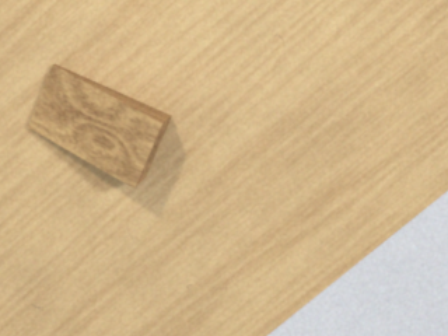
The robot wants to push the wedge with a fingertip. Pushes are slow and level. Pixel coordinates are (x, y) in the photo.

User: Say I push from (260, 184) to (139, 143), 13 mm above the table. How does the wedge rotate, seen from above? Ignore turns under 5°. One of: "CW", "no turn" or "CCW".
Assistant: no turn
